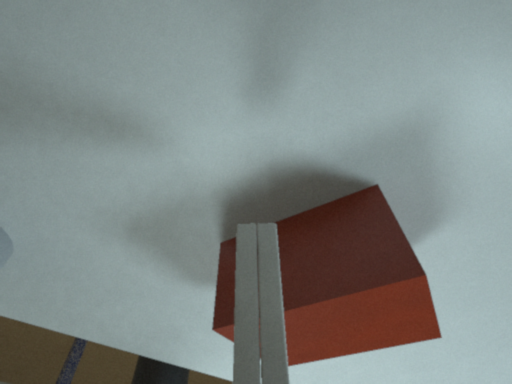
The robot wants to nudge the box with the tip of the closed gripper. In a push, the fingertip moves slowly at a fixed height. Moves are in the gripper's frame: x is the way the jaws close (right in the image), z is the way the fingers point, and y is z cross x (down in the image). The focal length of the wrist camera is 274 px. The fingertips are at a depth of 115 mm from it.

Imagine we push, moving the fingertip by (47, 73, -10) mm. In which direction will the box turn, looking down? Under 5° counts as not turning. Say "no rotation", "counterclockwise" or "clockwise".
clockwise

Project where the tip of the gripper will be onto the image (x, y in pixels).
(337, 307)

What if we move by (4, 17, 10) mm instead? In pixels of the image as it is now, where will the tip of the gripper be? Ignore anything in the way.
(265, 231)

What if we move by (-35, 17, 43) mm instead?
(194, 184)

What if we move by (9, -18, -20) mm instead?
(285, 254)

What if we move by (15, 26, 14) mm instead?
(284, 235)
